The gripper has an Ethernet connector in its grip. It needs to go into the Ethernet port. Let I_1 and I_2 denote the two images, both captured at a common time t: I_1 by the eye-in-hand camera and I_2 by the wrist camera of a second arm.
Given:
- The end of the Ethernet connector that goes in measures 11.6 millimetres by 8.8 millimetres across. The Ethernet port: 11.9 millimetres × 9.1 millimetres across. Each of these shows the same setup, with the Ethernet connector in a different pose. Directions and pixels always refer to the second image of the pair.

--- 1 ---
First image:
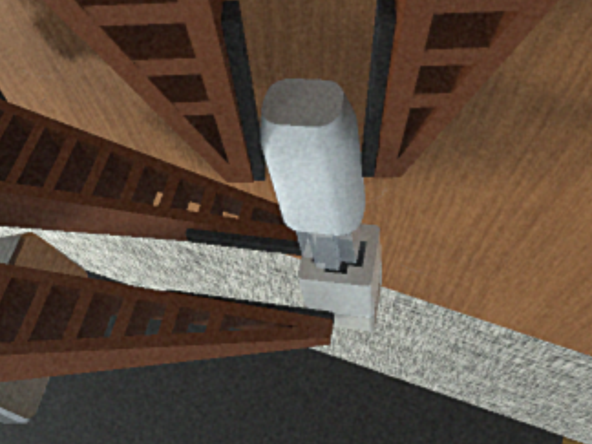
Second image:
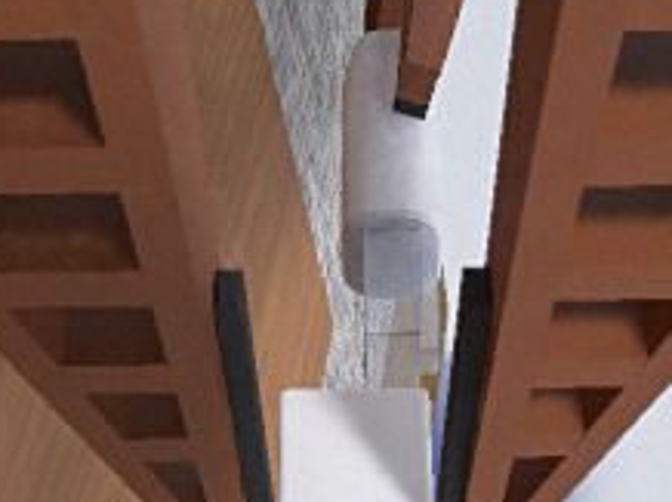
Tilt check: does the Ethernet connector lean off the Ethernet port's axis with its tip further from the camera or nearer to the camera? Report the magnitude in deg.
Further, 1 degree

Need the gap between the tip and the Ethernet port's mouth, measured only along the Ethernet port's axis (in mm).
9 mm

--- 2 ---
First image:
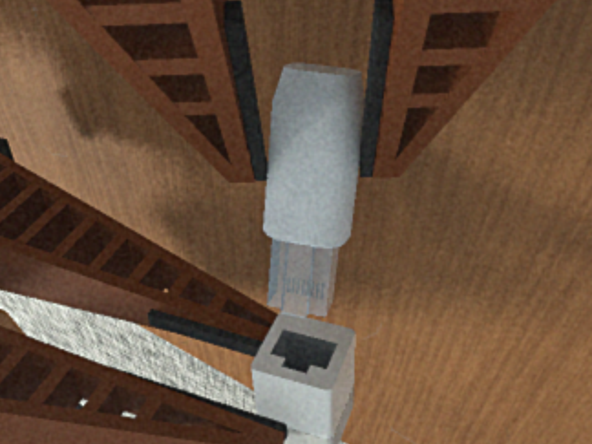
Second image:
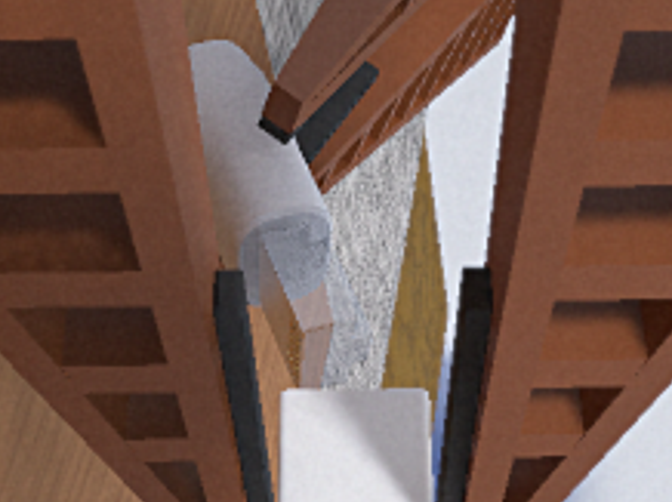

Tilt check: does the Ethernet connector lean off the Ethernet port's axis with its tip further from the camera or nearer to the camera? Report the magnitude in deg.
0 degrees

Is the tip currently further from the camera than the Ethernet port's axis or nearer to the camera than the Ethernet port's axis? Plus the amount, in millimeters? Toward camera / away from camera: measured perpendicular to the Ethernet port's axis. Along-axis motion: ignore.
Nearer, 2 mm

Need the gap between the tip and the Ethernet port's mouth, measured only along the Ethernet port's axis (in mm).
9 mm

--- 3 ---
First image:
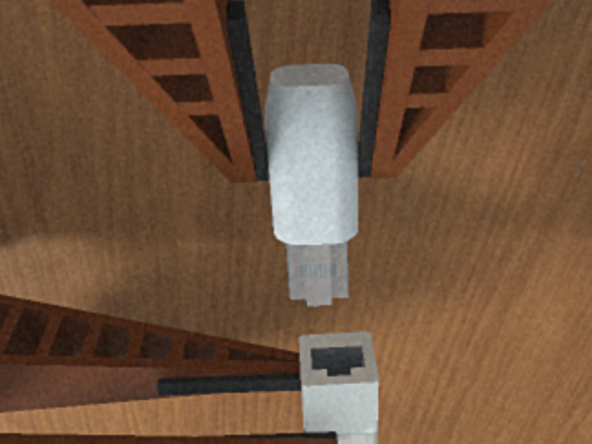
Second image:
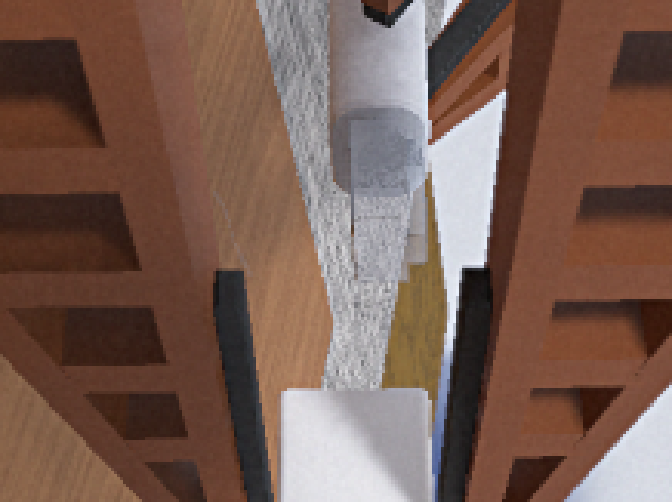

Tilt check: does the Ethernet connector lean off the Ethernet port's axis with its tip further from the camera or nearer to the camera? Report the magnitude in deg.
0 degrees

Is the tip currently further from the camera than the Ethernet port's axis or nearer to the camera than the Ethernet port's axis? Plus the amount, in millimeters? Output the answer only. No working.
Nearer, 4 mm

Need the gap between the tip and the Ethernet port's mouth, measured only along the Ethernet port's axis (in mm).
23 mm

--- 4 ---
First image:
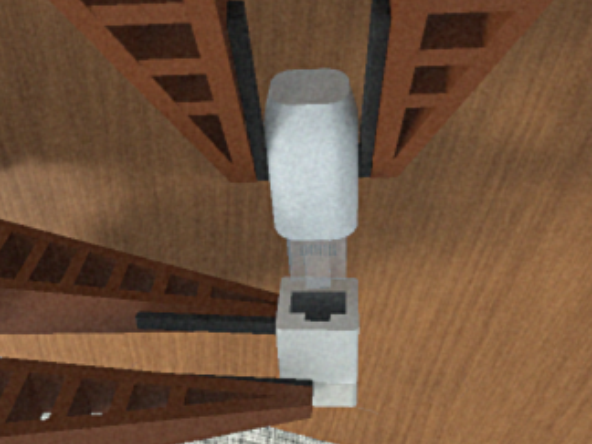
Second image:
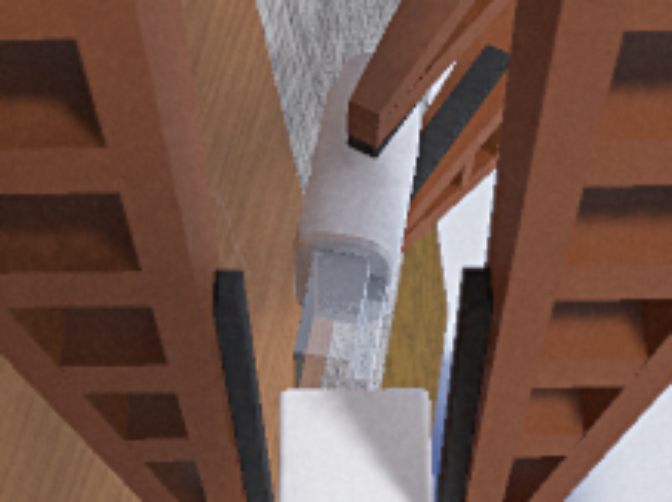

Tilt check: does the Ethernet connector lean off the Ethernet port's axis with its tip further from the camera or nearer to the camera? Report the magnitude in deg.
Further, 1 degree

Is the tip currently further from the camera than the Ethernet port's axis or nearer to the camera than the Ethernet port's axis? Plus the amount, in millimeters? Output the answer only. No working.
0 mm

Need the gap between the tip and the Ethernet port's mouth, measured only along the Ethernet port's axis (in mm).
6 mm

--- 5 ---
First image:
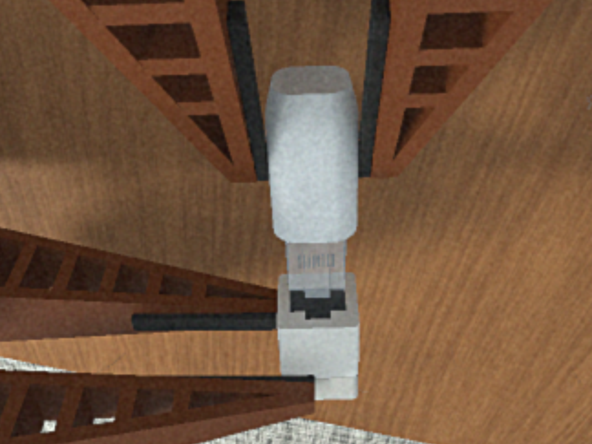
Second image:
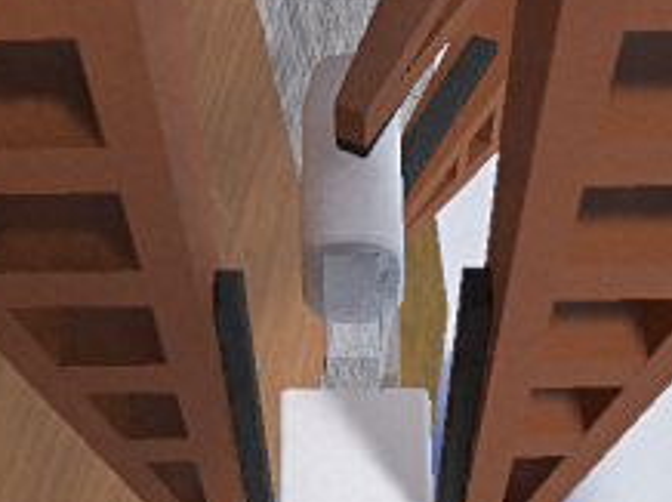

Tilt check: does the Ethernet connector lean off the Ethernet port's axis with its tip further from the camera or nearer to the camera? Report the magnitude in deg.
0 degrees

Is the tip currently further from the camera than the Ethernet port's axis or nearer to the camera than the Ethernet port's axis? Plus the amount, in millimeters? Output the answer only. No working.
0 mm

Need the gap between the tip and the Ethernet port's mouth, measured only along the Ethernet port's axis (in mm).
6 mm

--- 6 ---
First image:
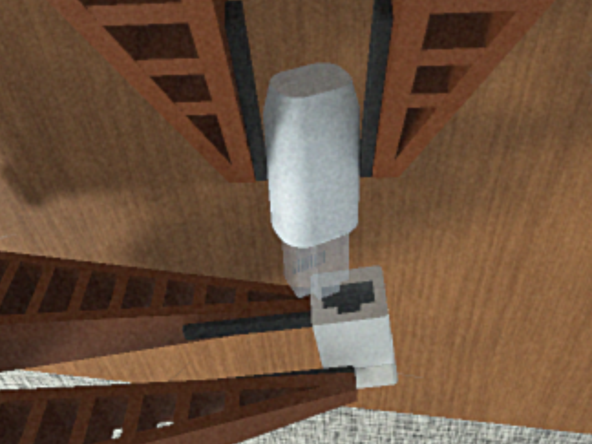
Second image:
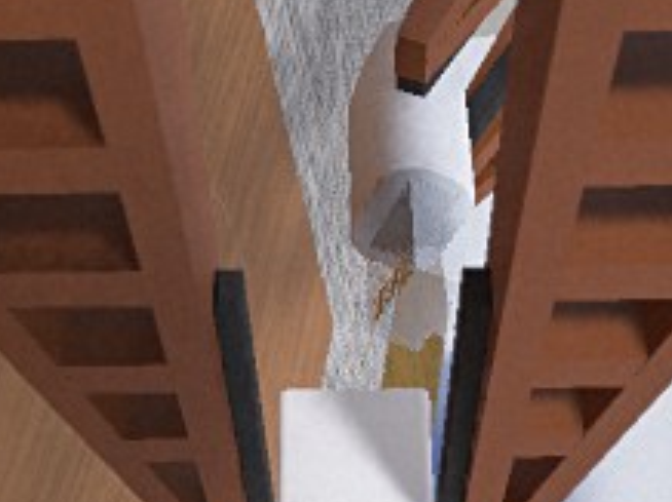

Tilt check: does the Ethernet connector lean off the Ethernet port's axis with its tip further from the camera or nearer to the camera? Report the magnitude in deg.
Nearer, 8 degrees

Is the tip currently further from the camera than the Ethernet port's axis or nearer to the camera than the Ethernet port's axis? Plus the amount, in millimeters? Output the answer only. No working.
Nearer, 5 mm

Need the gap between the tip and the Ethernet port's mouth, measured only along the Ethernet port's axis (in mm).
13 mm
